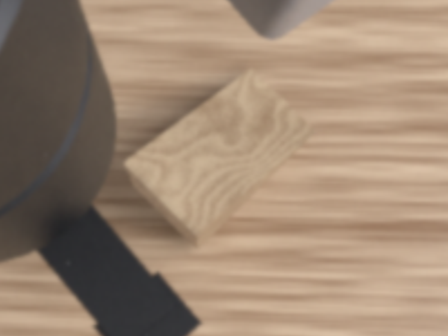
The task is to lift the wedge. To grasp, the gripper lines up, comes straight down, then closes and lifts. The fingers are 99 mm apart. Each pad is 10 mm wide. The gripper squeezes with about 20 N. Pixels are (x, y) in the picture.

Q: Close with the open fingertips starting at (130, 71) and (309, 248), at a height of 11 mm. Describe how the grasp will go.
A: It's held firmly, and lifts cleanly.
